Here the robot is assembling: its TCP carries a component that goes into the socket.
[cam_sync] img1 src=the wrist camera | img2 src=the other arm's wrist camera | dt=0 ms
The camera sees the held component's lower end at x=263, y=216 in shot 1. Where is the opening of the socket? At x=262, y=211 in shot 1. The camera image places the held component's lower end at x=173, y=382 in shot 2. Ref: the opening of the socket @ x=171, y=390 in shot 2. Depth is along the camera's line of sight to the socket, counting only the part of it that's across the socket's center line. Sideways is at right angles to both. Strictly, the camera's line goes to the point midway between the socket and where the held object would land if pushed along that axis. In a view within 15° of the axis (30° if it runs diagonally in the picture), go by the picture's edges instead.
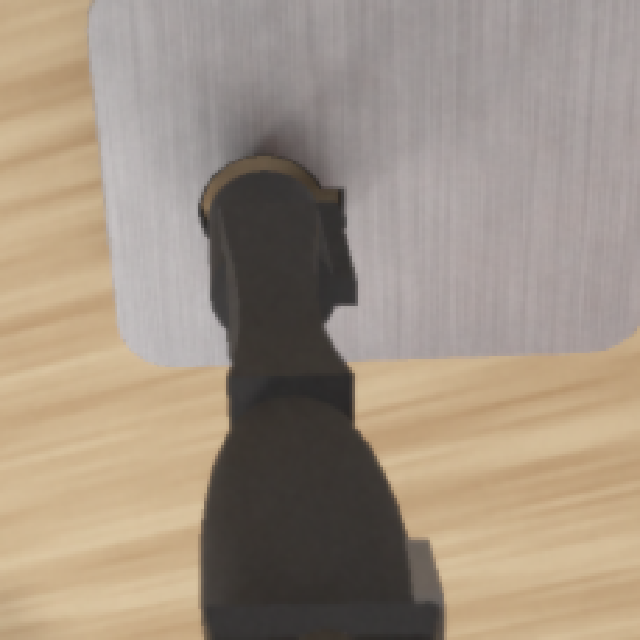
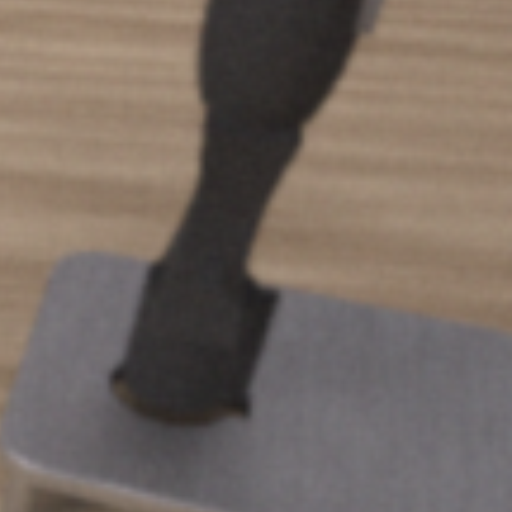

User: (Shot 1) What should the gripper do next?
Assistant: It's lined up and straight, so guide it straight in.

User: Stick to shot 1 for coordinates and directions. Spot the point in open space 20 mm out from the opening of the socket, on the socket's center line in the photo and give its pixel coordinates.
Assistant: x=272, y=295

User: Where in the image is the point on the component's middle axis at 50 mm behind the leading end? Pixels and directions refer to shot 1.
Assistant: x=296, y=491

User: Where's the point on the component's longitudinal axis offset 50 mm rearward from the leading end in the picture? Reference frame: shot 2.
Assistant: x=262, y=81

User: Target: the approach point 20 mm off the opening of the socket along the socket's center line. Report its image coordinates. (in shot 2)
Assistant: x=203, y=281

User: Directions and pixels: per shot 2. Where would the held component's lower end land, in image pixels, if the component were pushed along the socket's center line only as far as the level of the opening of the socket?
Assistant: x=171, y=390

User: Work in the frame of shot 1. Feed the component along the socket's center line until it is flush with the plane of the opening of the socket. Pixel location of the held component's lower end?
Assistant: x=262, y=211
